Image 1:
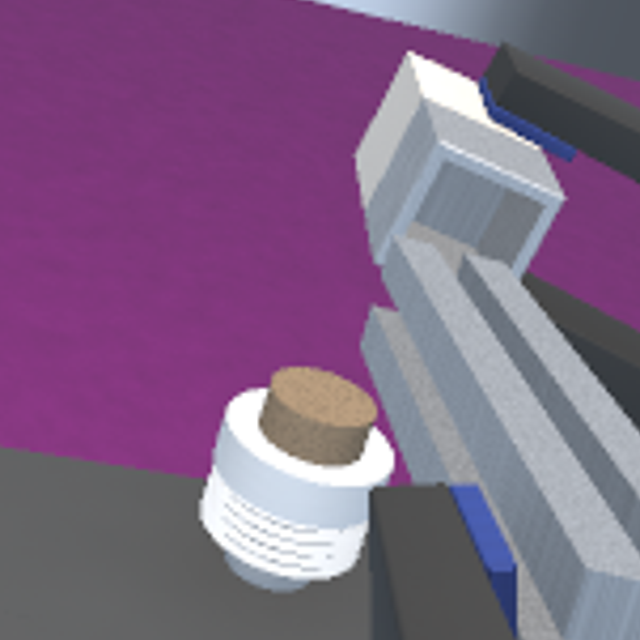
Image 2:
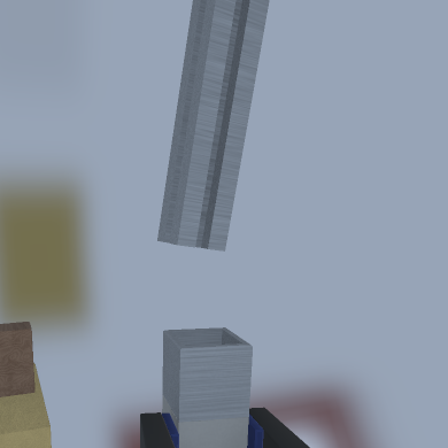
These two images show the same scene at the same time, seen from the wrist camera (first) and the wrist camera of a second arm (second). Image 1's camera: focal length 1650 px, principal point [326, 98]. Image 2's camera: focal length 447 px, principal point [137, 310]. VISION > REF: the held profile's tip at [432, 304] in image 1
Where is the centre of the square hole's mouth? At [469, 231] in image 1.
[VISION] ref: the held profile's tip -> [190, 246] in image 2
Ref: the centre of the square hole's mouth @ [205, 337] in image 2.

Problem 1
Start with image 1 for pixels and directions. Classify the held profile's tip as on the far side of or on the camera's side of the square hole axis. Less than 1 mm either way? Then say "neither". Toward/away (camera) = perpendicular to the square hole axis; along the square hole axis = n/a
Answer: camera's side

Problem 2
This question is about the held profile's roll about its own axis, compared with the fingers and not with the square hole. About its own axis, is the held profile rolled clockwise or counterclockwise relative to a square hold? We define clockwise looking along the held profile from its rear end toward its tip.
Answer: clockwise

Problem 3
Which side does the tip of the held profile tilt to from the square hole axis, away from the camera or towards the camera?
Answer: away

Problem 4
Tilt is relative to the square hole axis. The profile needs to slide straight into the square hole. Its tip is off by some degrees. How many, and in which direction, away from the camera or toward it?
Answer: 6 degrees, away from the camera.

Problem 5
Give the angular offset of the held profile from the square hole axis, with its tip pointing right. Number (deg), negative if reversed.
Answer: -6

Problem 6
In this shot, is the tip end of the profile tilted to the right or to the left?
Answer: It's tilted to the left.

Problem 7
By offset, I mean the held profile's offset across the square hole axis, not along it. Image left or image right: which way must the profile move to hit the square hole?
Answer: Image right

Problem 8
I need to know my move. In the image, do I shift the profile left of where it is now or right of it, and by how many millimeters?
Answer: Right of it, 7.5 mm

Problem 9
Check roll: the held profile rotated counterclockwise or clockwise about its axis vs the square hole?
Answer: counterclockwise

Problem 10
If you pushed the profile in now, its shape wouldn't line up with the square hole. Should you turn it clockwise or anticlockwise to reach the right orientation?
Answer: Turn it clockwise.
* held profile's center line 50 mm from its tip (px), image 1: [518, 453]
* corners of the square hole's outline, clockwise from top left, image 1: [444, 158], [546, 205], [493, 301], [393, 257]
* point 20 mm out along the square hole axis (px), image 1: [488, 287]
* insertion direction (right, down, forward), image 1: [-0.04, -0.29, 0.96]
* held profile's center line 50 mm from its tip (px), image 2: [219, 62]
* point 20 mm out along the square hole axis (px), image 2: [207, 268]
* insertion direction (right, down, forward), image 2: [0.00, 0.98, 0.21]
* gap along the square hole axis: 25.8 mm
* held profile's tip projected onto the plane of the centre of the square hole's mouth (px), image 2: [187, 331]
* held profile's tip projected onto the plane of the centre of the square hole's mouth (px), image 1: [413, 230]
